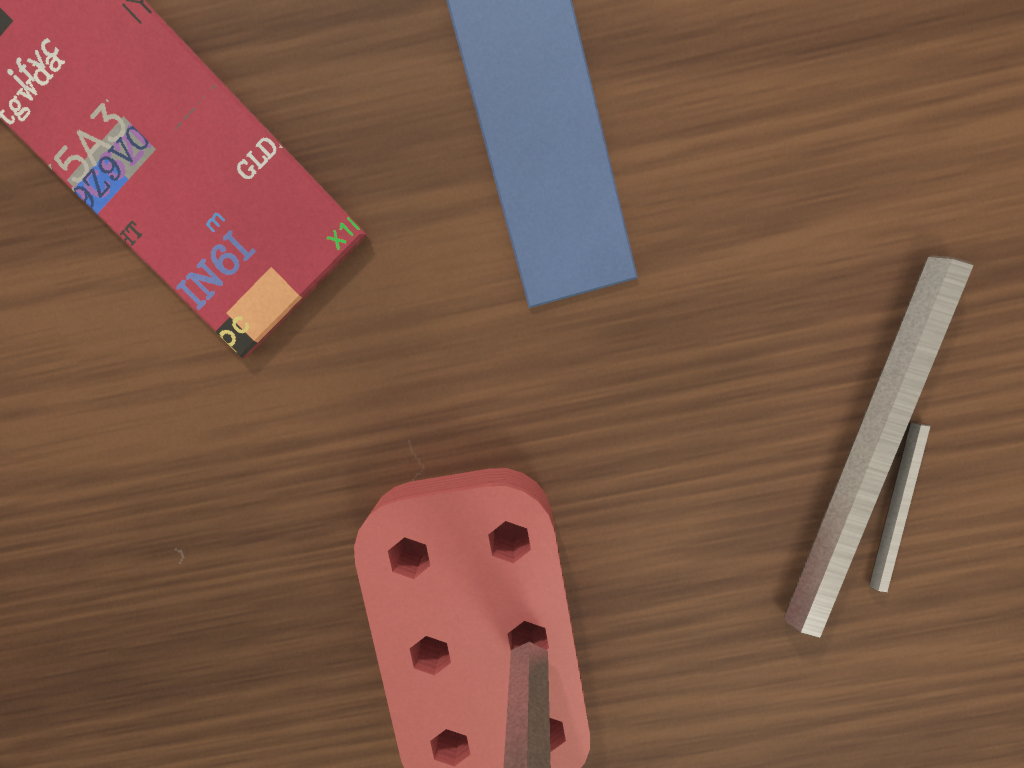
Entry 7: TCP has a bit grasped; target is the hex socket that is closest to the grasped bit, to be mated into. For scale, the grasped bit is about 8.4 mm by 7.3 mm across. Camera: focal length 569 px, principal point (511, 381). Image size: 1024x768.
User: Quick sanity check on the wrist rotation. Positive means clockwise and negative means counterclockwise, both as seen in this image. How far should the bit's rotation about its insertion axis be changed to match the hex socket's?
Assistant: -10°
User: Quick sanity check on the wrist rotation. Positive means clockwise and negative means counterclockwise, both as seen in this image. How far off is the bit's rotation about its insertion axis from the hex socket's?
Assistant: 10°
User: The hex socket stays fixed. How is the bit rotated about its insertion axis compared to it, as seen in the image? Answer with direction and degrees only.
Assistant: clockwise 10 degrees
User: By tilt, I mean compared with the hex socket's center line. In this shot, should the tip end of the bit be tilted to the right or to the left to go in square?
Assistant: It should be tilted to the left.
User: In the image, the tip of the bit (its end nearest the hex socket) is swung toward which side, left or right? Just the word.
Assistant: right
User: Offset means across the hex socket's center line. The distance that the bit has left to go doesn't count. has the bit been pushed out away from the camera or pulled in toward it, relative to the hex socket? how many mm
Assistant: pushed out away from the camera, 1.2 mm
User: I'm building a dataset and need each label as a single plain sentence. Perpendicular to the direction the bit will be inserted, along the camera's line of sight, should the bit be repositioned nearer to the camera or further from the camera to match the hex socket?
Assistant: It should be repositioned nearer to the camera.
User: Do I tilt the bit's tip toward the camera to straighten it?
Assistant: No.
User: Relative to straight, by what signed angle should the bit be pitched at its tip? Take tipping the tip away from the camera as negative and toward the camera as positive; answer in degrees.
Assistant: -6°
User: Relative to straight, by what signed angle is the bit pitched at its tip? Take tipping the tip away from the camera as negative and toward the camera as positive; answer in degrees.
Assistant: +6°
